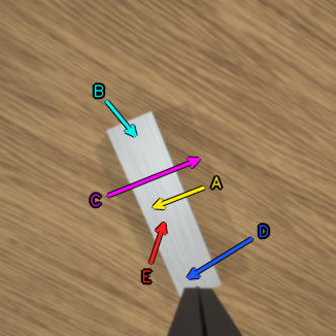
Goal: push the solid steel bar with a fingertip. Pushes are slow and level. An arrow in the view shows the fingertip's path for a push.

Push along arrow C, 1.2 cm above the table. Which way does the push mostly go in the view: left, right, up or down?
right

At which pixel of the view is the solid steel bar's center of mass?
(167, 208)

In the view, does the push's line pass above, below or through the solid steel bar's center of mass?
Above it

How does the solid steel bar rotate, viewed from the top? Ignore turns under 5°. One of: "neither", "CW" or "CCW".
CW
